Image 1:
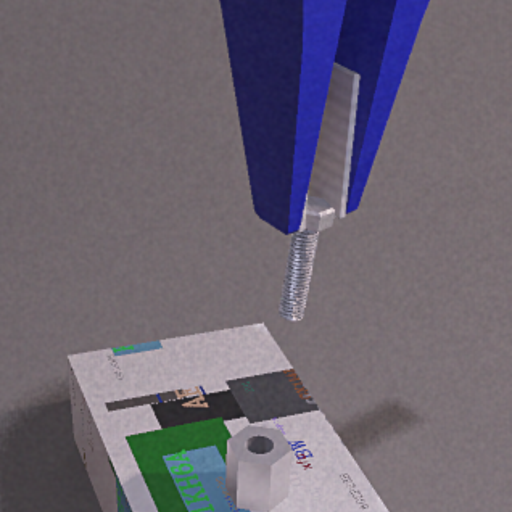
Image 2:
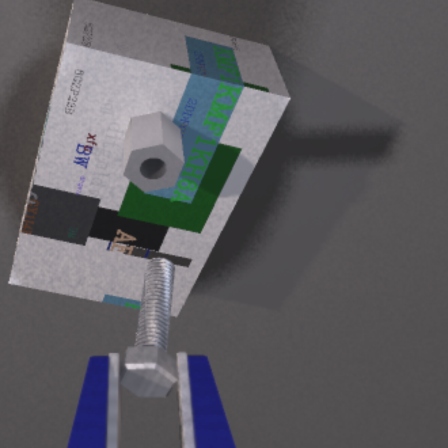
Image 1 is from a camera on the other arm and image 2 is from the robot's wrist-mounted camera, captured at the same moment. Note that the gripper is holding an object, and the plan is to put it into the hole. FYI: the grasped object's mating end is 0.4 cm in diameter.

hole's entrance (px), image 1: (259, 444)
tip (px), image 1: (290, 315)
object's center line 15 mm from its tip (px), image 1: (307, 224)
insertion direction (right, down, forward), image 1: [-0.08, 0.77, 0.63]
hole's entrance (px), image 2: (153, 168)
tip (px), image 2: (160, 266)
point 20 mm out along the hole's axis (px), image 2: (157, 246)
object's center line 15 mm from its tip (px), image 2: (149, 359)
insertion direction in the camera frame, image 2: [0.04, -0.61, 0.79]
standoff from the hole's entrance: 29.6 mm
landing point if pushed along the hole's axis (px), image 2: (153, 143)
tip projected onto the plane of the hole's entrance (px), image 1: (279, 462)

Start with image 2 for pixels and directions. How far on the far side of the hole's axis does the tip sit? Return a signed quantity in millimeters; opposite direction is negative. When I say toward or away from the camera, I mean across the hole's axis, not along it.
-5.5
